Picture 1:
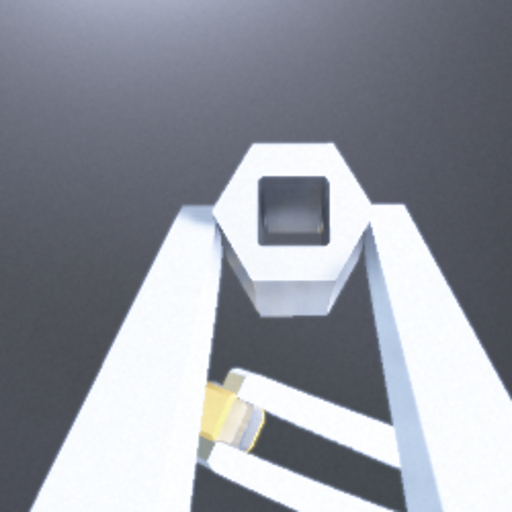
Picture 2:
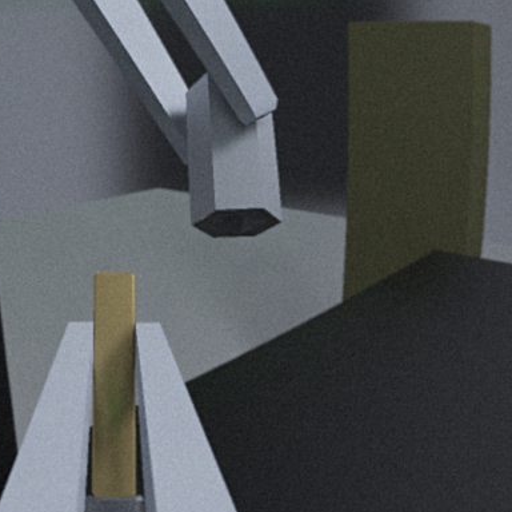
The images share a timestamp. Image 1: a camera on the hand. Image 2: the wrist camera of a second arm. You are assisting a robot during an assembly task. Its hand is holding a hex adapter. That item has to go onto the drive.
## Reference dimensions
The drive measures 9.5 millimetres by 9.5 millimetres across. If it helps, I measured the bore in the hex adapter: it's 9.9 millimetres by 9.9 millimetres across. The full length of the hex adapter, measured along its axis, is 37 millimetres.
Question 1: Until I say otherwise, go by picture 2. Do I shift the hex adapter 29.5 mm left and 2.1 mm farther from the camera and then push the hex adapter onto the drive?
No. Turn the hex adapter 24 degrees clockwise, as seen from its back end. Then make that move, and slide it straight on.
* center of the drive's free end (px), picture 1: (200, 407)
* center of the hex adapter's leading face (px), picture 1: (292, 260)
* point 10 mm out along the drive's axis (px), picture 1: (195, 404)
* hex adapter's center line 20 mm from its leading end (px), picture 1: (293, 236)
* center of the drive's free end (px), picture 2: (114, 276)
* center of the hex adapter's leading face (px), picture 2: (236, 224)
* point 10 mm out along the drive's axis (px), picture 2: (114, 236)
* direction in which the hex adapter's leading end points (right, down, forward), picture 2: [0.00, 0.92, -0.38]
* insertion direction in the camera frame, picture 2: [0.00, 0.92, -0.38]
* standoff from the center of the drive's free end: 11.5 mm
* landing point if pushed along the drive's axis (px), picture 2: (239, 270)
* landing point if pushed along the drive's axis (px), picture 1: (292, 272)
